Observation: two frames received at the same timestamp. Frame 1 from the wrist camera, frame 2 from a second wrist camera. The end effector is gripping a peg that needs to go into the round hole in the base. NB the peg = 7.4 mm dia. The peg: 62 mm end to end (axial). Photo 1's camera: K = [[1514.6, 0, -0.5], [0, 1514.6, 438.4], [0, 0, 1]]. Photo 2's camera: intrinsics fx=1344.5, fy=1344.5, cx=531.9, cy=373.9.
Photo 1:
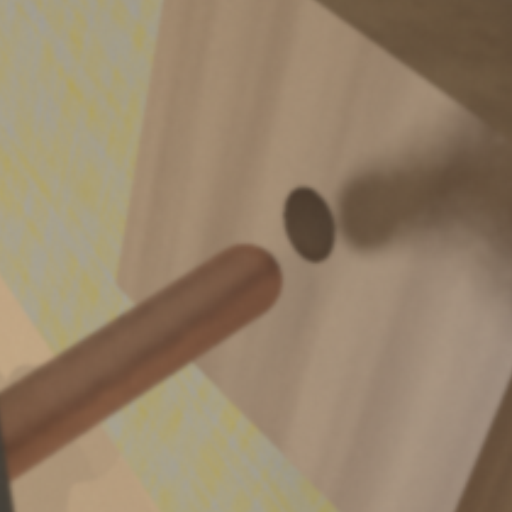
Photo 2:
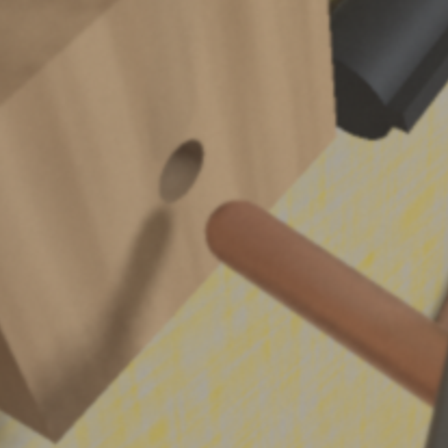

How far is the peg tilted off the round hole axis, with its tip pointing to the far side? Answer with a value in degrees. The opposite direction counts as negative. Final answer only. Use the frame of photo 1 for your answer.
0.6
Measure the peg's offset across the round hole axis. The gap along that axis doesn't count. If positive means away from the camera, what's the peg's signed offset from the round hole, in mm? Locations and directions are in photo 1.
-2 mm
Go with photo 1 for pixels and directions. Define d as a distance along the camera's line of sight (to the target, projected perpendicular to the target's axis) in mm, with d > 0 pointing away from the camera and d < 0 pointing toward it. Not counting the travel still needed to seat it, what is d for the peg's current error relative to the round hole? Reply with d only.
-2
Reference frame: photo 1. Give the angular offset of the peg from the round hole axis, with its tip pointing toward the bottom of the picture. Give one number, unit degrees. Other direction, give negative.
-12.4
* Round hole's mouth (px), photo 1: x=308, y=224
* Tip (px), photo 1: x=270, y=264
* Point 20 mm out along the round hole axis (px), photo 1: x=145, y=276
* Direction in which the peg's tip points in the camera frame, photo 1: [0.77, -0.50, 0.40]
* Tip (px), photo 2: x=217, y=218
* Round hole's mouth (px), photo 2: x=181, y=171
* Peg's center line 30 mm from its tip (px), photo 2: x=419, y=354
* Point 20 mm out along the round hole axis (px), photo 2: x=330, y=252
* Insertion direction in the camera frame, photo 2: [-0.86, -0.47, 0.20]
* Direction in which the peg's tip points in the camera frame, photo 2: [-0.77, -0.50, 0.40]
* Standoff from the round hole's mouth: 7 mm
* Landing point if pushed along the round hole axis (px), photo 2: x=162, y=188
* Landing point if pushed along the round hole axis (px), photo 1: x=329, y=245
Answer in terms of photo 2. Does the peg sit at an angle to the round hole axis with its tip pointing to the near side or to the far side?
Far side
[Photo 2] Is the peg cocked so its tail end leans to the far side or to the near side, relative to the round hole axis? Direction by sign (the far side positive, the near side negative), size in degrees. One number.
-11.8
